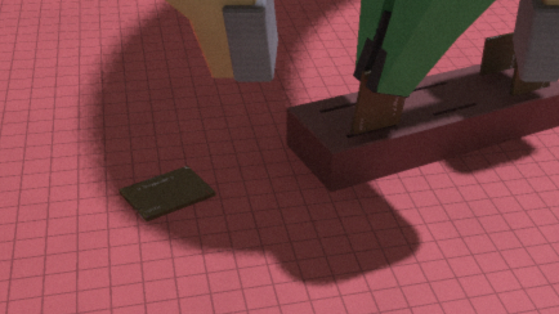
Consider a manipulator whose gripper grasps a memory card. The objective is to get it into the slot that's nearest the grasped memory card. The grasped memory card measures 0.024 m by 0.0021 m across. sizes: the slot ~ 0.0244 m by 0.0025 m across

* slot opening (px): (371, 129)
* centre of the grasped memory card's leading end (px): (375, 128)
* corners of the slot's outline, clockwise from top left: (345, 134), (393, 122), (396, 125), (348, 137)
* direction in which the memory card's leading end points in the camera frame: [-0.17, 0.72, 0.68]
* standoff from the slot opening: 1 mm
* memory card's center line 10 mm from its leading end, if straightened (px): (376, 108)
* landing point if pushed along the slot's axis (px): (374, 129)

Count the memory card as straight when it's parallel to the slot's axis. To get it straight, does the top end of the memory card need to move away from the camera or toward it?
Away

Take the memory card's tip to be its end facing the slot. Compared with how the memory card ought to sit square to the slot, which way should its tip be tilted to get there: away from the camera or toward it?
Toward it

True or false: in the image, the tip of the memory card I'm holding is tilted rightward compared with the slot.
False

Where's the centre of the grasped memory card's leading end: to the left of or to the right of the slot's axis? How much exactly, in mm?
2 mm right

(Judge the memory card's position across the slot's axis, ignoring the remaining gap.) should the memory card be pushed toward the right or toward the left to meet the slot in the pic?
toward the left
